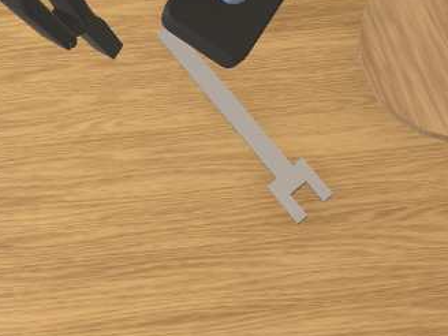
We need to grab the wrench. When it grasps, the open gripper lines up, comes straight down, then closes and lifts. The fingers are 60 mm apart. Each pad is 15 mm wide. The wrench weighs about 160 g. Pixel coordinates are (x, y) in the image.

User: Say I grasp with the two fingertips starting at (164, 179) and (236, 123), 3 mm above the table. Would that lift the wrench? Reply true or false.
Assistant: false
